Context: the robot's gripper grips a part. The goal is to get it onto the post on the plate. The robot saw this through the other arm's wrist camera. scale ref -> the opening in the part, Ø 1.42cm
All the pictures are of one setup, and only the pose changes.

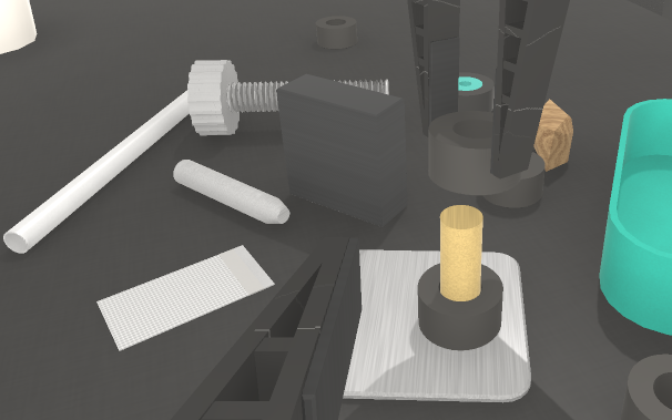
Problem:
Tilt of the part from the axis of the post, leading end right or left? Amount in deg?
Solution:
1° left
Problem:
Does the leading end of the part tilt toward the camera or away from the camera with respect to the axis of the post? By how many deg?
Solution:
4° toward
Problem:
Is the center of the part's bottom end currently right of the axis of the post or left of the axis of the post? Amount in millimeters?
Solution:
4 mm right
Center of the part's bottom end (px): [474, 173]
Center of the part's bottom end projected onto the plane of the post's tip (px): [473, 211]
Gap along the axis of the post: 14 mm

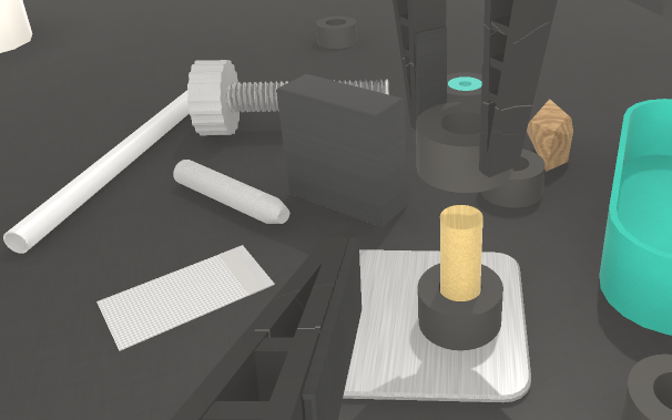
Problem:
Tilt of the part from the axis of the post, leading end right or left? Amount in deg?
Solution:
0°
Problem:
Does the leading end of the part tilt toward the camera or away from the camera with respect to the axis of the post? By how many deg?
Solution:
0°
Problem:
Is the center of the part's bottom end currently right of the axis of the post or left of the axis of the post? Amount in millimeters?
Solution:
1 mm right
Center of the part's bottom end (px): [464, 167]
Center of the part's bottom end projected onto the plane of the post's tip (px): [463, 219]
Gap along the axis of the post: 18 mm

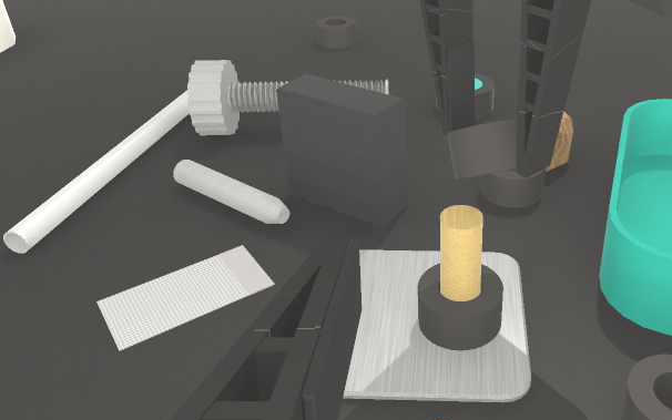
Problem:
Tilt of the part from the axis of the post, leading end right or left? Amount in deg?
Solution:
12° right
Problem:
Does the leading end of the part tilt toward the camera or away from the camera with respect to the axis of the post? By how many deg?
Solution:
31° toward
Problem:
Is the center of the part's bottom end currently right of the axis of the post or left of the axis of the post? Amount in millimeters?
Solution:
11 mm right
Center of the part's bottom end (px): [499, 172]
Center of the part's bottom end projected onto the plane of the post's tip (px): [498, 200]
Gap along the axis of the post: 10 mm
